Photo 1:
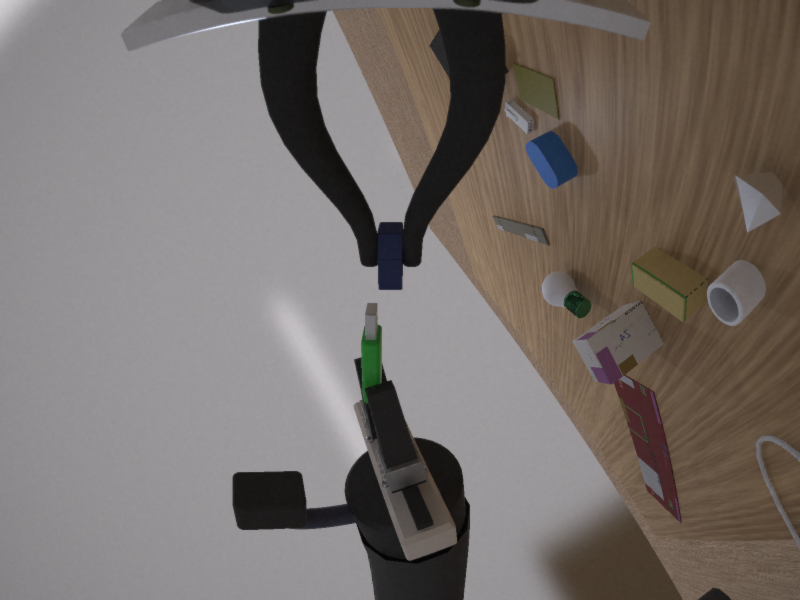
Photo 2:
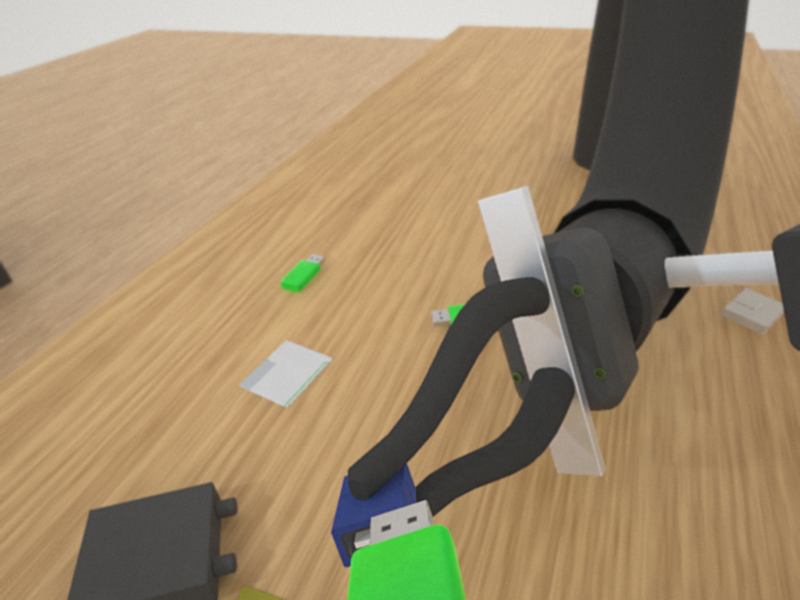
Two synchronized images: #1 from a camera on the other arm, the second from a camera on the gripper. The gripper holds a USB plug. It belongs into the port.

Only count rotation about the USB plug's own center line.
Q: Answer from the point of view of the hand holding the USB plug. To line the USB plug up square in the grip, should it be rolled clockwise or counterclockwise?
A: Clockwise
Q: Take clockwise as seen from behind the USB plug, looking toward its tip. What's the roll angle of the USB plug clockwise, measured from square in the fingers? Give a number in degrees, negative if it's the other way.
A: -18
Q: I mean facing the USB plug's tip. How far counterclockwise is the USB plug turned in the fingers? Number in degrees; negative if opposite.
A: -18
